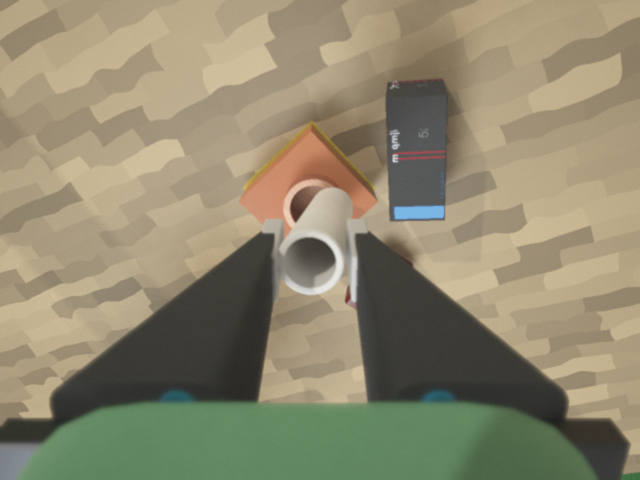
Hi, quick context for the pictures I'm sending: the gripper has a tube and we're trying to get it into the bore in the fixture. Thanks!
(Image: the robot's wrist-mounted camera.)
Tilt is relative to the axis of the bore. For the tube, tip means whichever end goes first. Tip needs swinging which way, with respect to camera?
Toward the camera.

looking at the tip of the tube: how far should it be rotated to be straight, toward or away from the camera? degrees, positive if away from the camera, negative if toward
-7.7°

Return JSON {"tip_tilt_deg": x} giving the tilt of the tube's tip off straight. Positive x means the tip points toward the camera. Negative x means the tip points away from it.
{"tip_tilt_deg": -7.7}

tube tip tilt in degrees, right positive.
5.2

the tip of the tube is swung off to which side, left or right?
right

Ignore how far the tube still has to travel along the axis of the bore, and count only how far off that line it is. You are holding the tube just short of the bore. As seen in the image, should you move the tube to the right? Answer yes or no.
No

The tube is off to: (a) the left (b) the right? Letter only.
b
